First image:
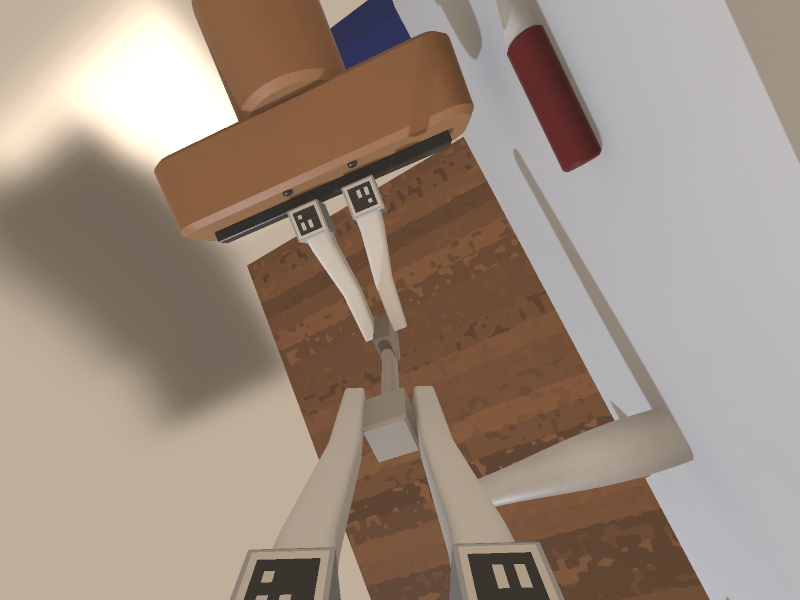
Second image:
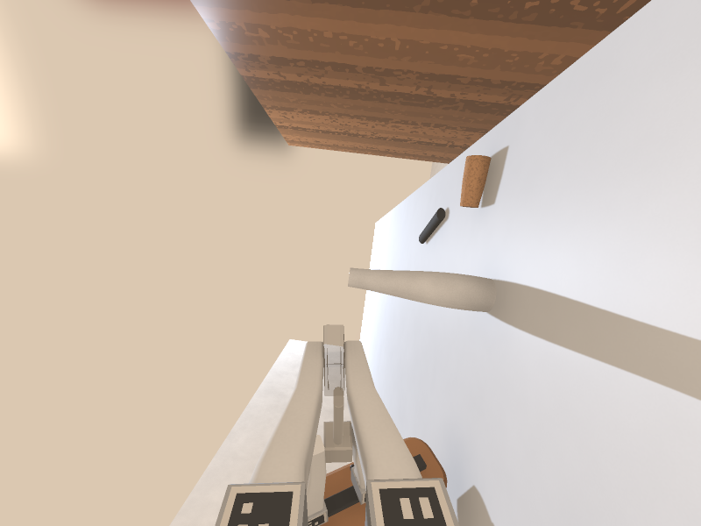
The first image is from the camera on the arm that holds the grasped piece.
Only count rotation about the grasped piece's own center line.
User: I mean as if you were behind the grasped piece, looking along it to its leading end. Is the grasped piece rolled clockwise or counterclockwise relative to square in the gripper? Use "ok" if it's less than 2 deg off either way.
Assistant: Counterclockwise

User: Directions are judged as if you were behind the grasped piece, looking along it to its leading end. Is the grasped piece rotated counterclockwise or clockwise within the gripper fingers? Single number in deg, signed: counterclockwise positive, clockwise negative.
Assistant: +20
